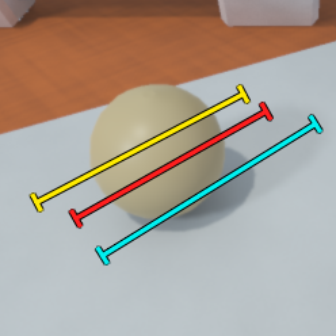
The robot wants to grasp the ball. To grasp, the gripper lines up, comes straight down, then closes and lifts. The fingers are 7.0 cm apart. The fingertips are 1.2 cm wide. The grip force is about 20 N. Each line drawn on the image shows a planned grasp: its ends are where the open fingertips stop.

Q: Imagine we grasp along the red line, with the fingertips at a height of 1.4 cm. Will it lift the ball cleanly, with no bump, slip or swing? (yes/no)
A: yes
